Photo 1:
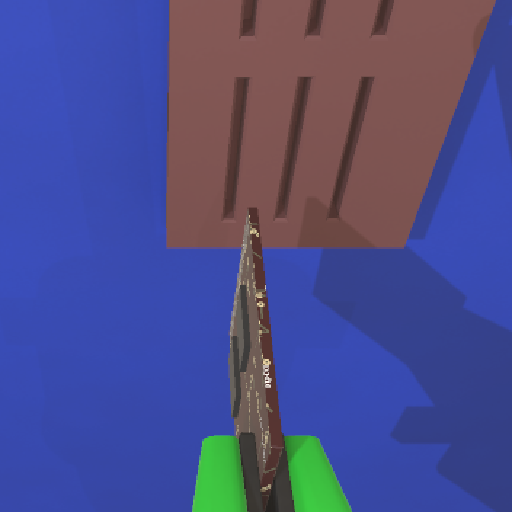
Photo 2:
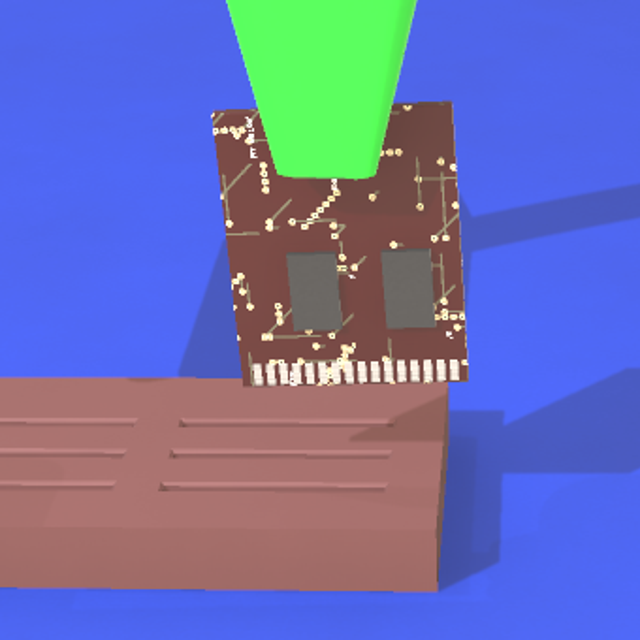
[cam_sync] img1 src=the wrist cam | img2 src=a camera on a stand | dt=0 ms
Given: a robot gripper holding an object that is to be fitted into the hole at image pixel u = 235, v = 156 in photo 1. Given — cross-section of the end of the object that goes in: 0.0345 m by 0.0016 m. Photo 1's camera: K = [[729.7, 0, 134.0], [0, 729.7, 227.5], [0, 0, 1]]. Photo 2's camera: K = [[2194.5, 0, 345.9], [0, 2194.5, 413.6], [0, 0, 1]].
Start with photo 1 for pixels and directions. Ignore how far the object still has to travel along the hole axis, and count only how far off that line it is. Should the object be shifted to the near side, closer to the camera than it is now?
Yes

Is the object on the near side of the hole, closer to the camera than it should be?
No

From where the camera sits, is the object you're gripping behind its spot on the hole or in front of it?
Behind

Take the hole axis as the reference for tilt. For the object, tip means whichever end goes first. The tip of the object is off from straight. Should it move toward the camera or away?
toward

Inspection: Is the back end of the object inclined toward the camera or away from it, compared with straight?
The back end is inclined 3° toward the camera.

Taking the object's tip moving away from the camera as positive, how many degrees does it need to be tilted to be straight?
-3°

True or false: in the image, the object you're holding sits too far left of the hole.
True
